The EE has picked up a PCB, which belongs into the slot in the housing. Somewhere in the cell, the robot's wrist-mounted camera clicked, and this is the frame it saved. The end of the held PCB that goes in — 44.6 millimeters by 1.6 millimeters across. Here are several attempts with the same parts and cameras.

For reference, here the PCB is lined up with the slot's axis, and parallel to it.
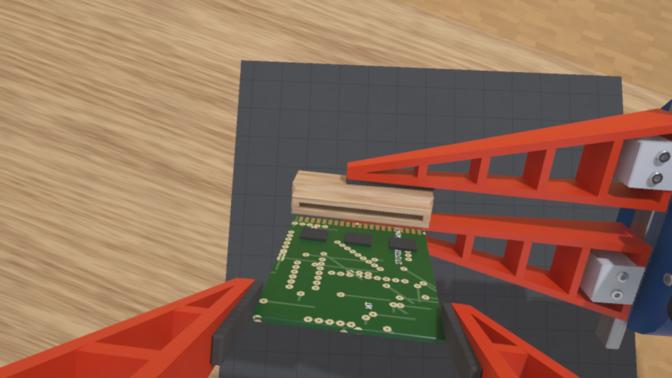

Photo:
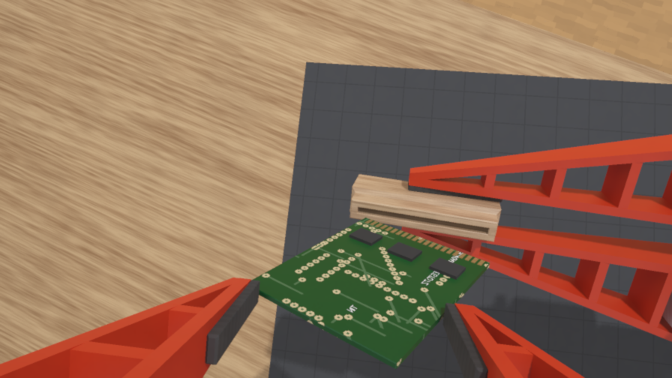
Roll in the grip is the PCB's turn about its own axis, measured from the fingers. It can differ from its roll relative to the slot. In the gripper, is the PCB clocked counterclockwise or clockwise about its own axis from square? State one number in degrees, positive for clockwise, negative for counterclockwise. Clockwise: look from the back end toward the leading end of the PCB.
-0.1
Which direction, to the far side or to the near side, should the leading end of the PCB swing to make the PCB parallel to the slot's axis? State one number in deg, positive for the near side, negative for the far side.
0.6
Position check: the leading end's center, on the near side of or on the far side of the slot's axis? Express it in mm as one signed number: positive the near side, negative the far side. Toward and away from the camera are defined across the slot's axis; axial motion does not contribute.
-2
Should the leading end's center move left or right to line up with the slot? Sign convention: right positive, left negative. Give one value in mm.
-1
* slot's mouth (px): (421, 220)
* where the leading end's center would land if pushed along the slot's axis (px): (424, 225)

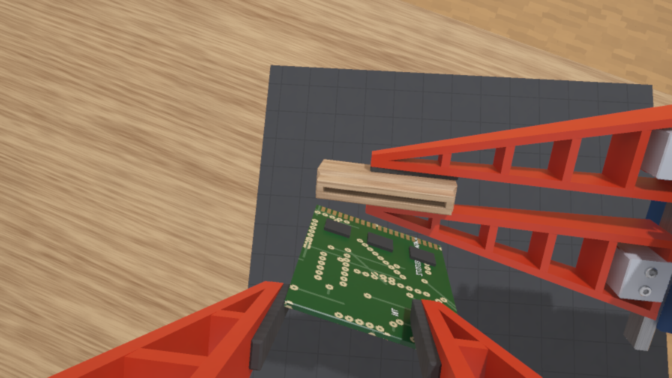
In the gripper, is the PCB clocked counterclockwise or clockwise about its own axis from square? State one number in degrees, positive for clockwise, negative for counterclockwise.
13.3
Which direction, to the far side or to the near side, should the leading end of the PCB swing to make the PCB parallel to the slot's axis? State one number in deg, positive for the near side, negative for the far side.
-2.0
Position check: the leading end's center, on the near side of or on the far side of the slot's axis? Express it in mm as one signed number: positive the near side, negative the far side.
-5
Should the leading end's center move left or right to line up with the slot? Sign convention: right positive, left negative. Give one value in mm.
0
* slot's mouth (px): (383, 197)
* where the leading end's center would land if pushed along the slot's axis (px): (380, 210)

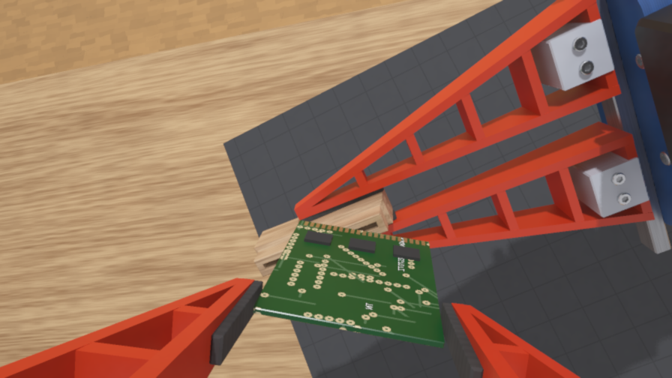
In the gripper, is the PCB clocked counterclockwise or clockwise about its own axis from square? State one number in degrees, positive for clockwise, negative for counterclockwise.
2.6
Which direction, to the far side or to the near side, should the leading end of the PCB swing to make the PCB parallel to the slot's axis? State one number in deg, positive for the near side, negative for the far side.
3.2
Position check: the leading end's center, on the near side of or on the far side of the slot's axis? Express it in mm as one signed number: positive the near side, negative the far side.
10
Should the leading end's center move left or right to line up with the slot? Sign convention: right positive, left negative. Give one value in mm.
-15
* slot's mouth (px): (318, 246)
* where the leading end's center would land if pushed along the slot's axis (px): (363, 228)

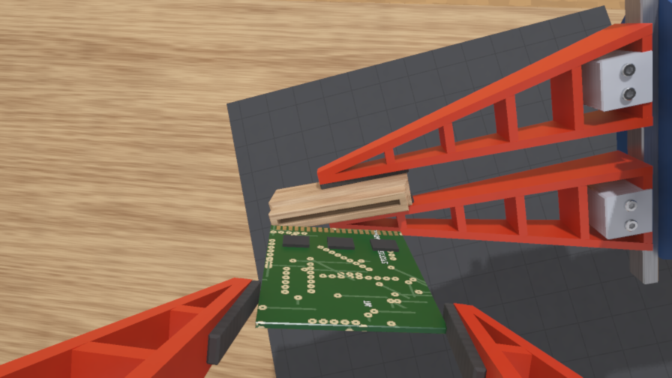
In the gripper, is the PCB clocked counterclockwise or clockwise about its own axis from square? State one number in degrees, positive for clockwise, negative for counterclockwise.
-0.2
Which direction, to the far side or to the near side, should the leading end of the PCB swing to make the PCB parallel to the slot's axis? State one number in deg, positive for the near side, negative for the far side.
3.4
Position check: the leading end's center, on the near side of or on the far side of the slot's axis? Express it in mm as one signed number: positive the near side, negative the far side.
-2
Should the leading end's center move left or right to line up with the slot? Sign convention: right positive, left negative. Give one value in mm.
-1
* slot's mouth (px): (337, 212)
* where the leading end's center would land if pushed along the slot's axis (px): (338, 219)

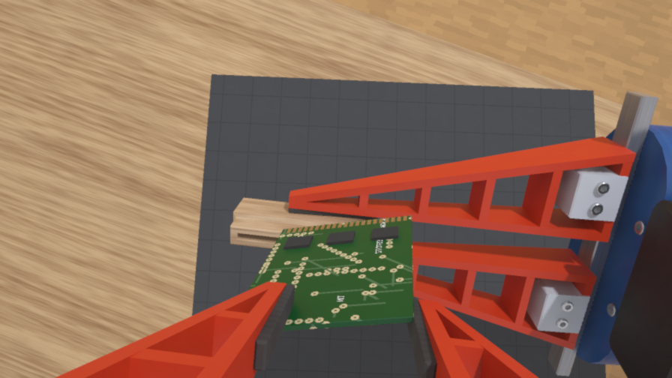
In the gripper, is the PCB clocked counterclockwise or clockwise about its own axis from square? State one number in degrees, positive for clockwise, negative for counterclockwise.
-14.8
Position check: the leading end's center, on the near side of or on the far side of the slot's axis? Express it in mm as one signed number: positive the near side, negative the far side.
14
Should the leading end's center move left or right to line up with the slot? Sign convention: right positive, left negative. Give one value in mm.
-14
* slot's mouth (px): (298, 243)
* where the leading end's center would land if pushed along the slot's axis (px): (346, 219)
